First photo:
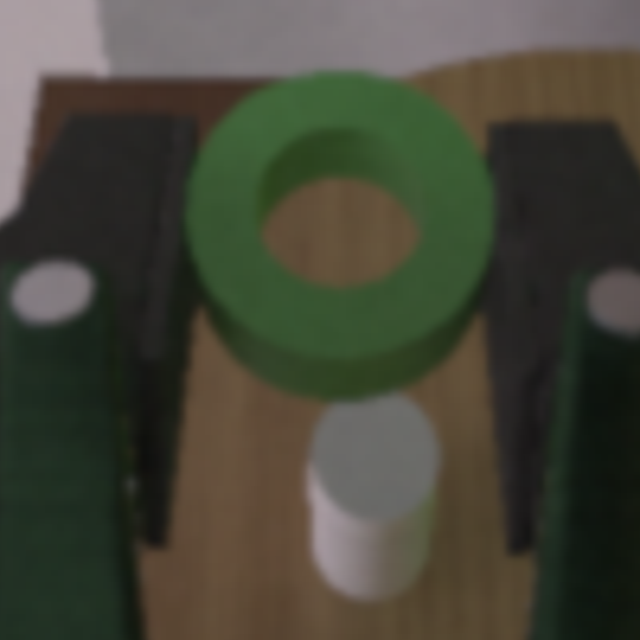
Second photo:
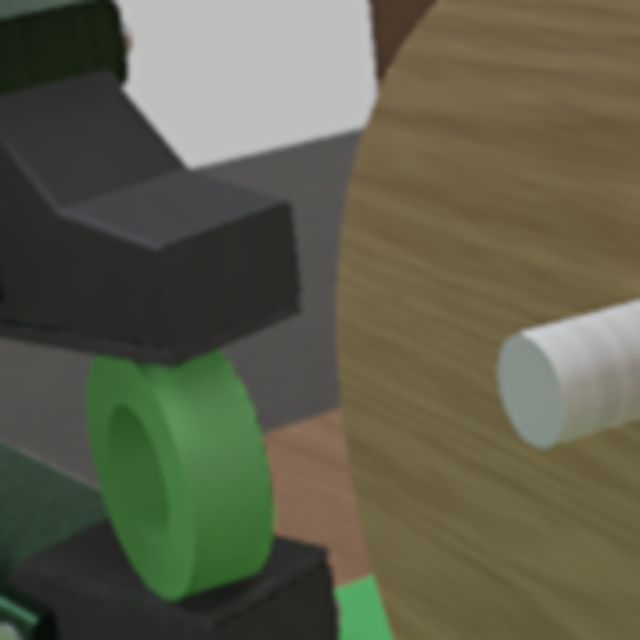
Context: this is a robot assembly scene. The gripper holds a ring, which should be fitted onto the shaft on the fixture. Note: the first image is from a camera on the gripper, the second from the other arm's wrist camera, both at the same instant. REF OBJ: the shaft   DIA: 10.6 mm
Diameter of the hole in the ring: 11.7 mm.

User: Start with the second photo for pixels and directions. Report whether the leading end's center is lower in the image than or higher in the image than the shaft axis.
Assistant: higher

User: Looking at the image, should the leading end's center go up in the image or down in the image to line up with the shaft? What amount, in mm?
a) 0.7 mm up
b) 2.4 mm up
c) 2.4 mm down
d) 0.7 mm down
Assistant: c

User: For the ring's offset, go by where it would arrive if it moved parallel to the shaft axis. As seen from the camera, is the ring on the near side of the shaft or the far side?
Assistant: near

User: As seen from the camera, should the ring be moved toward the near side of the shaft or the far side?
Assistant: far

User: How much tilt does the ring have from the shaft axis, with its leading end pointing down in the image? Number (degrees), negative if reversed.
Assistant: 0
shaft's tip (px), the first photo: (374, 453)
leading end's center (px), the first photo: (340, 254)
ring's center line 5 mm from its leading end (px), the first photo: (340, 218)
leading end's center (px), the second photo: (217, 452)
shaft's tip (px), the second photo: (530, 391)
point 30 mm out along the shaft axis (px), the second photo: (233, 477)
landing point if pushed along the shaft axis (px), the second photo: (535, 362)
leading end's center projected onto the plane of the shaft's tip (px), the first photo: (338, 437)
